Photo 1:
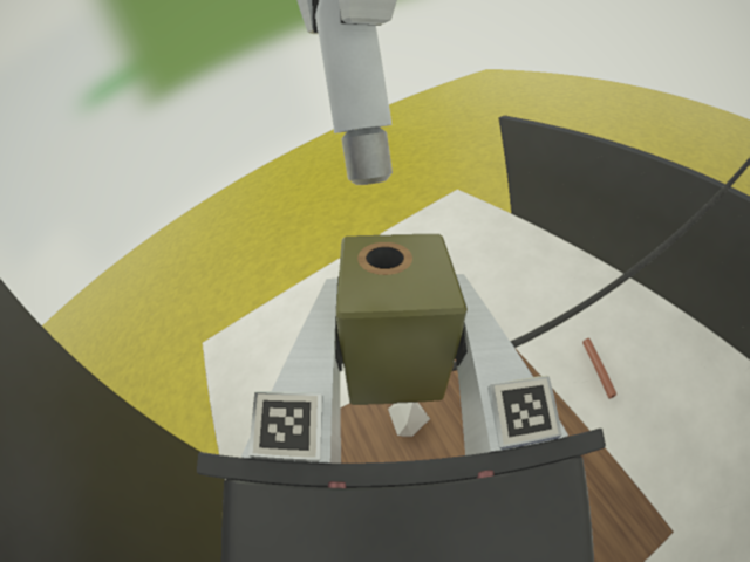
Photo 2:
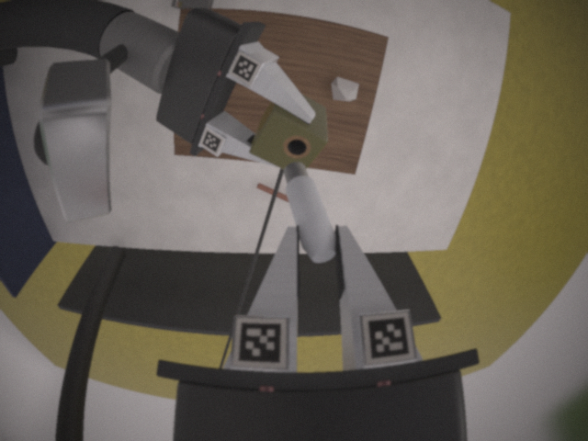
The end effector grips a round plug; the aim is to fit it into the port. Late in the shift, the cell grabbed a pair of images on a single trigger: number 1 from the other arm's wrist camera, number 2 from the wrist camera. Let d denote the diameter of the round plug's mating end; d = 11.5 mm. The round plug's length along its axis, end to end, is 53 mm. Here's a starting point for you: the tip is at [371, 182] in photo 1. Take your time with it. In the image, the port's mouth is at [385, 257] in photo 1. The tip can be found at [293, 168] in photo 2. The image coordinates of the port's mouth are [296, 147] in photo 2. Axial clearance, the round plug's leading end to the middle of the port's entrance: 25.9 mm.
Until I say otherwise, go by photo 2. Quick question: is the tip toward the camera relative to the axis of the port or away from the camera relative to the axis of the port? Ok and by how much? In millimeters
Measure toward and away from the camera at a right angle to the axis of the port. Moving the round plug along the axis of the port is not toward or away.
toward, 4.1 mm

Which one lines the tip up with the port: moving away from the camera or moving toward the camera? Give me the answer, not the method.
away

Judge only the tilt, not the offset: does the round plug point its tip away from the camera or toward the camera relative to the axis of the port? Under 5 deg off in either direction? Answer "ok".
ok

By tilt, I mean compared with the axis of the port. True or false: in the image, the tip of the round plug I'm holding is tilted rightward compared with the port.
False

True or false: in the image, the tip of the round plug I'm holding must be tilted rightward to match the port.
True
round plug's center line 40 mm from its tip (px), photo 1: [347, 32]
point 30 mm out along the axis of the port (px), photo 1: [384, 164]
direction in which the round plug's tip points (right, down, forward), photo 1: [0.15, 0.91, 0.39]
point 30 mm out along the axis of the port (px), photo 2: [293, 179]
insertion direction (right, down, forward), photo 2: [0.09, -0.75, 0.66]
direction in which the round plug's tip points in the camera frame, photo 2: [-0.21, -0.76, 0.62]
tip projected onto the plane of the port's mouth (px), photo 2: [297, 141]
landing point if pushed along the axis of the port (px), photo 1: [373, 261]
